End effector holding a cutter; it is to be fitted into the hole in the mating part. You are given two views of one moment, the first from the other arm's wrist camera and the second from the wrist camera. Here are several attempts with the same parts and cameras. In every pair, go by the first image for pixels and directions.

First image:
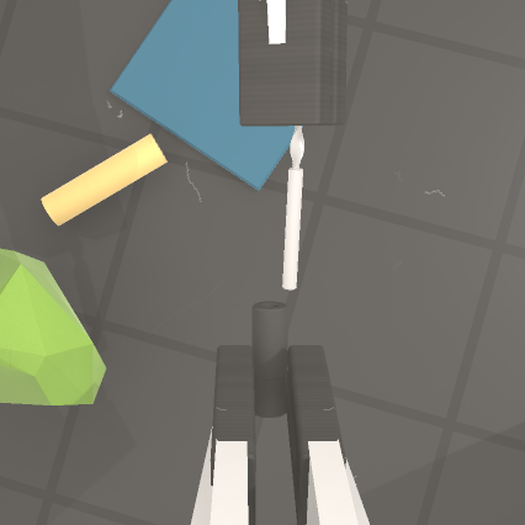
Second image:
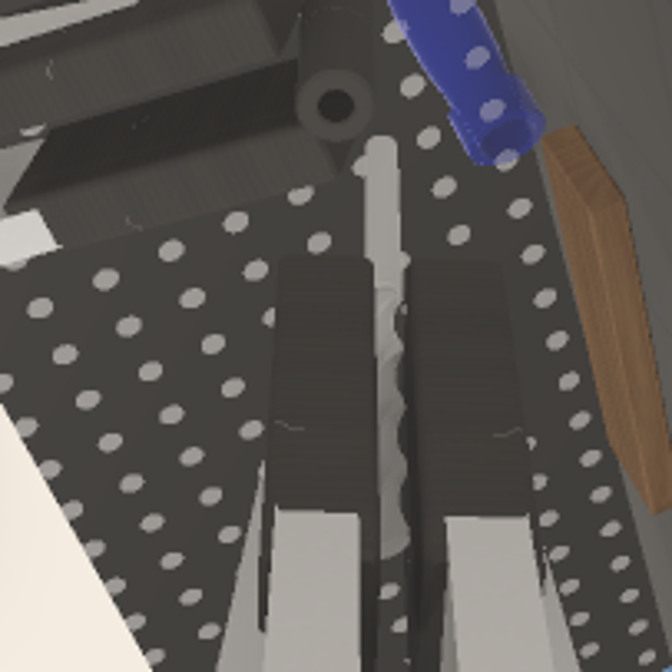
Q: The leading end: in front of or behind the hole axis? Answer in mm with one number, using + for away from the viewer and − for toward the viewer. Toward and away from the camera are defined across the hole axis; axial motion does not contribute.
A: 3.1
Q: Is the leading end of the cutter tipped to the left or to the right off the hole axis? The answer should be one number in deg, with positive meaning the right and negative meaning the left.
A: -2.3

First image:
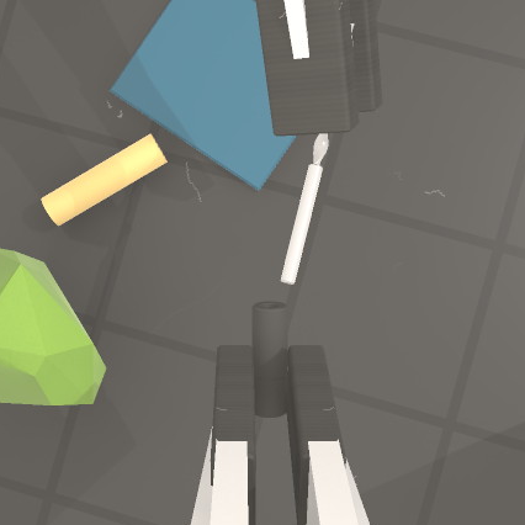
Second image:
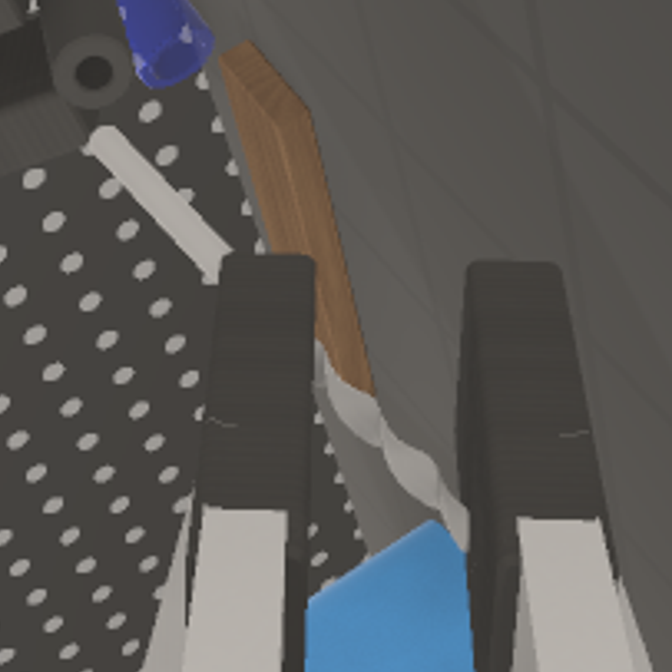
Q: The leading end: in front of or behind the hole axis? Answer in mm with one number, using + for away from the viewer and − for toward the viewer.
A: -1.5
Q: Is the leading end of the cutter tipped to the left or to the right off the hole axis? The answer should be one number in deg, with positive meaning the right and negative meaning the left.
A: -13.2

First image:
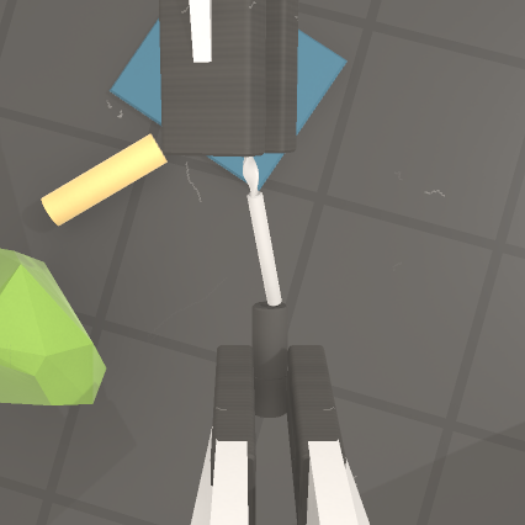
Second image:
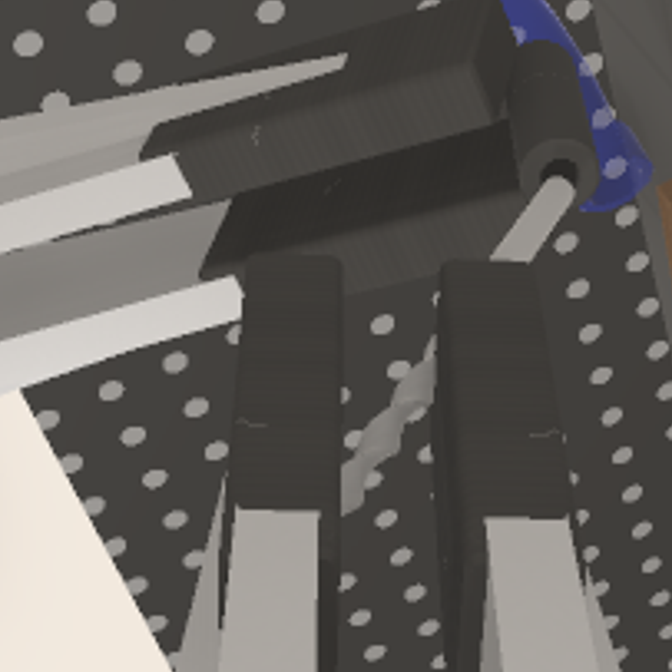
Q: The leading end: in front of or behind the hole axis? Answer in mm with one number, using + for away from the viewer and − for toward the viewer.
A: -0.4
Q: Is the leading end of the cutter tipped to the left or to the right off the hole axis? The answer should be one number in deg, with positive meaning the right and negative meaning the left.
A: 9.4

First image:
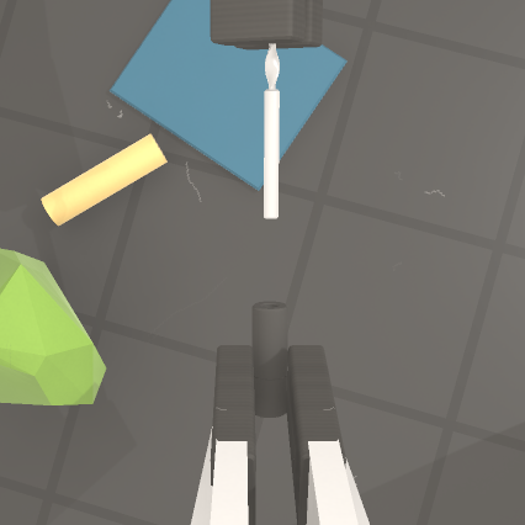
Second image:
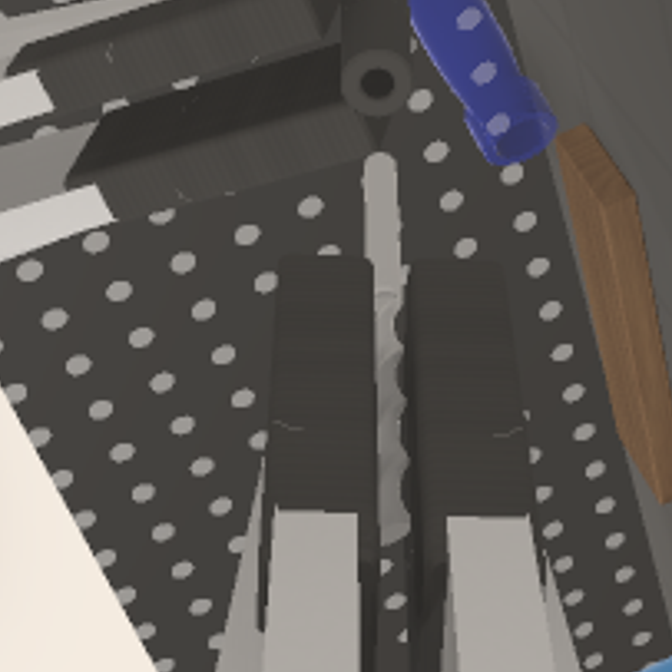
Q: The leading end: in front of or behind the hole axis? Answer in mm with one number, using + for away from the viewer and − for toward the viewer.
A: 0.0
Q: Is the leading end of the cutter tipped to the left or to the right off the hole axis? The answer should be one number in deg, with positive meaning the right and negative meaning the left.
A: 0.0
